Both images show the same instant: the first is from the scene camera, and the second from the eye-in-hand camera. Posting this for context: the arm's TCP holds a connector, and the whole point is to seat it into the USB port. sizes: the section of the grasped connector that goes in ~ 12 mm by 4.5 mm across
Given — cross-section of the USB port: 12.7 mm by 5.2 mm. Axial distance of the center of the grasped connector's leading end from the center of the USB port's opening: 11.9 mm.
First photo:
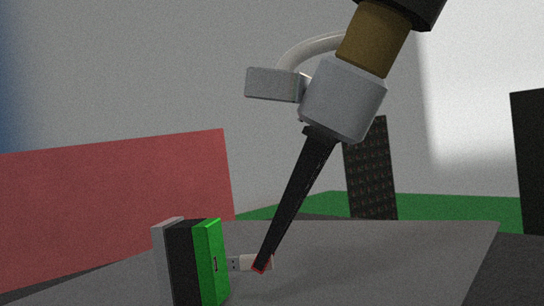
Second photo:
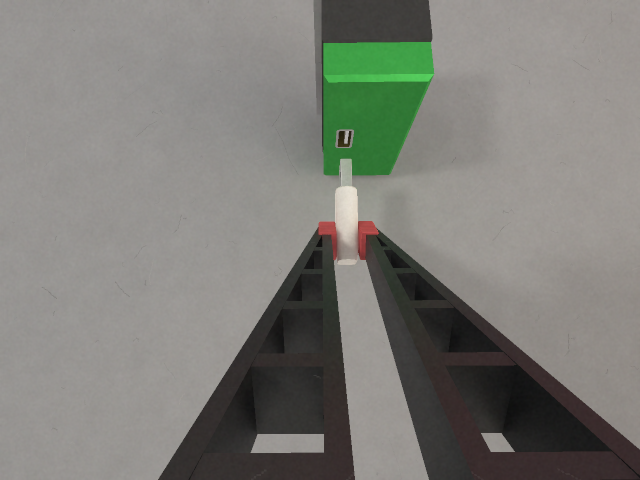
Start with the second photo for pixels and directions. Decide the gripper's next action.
It's lined up and straight, so guide it straight in.
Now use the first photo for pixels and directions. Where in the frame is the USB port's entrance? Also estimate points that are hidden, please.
(215, 264)
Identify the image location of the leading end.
(228, 264)
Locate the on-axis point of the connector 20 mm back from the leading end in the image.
(249, 262)
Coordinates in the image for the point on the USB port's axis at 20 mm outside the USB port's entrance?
(236, 263)
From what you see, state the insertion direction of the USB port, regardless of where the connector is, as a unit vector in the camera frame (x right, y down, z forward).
[-0.96, 0.11, 0.27]
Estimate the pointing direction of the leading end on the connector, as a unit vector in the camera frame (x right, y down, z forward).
[-0.96, 0.11, 0.27]
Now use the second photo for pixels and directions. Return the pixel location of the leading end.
(345, 165)
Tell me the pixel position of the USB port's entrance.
(344, 139)
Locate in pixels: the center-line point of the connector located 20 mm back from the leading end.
(346, 211)
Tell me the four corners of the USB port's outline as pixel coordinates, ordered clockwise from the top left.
(338, 130), (351, 130), (349, 146), (337, 147)
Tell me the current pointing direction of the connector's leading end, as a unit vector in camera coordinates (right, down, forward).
[0.00, -0.97, 0.25]
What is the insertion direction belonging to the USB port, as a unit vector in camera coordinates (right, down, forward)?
[-0.01, -0.97, 0.25]
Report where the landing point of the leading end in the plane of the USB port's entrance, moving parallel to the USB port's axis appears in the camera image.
(344, 139)
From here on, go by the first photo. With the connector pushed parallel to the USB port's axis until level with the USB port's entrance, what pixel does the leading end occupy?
(215, 264)
